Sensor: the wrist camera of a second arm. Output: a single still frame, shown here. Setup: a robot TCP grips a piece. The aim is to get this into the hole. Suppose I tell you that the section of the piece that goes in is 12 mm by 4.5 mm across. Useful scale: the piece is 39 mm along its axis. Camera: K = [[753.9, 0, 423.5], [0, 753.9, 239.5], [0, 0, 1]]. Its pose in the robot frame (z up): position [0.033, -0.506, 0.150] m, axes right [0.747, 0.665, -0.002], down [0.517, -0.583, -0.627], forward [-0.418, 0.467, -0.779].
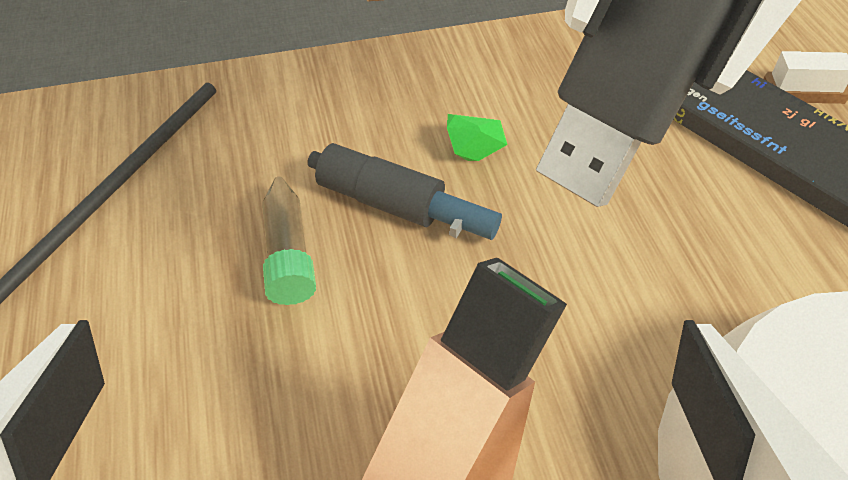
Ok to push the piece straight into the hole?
Yes. It's lined up and straight, so guide it straight in.

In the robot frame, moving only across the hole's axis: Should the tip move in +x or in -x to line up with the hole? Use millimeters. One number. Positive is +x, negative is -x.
0.2

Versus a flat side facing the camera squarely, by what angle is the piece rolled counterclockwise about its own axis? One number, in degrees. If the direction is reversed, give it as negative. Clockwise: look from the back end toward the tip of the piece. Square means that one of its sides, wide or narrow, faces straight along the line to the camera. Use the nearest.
-18

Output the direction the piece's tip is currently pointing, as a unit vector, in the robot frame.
[0.00, -0.58, -0.82]

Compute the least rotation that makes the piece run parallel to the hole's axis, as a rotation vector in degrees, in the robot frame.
[0, 0, 0]

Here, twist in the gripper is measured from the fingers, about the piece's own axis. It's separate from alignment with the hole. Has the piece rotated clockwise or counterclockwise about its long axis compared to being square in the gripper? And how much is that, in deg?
clockwise, 30 degrees
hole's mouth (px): (522, 283)
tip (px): (570, 188)
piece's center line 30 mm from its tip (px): (664, 7)
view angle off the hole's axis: 69 degrees
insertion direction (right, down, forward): [-0.38, 0.85, 0.37]
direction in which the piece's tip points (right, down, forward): [-0.38, 0.85, 0.37]
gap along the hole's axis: 18.3 mm
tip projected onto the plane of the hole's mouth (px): (521, 283)
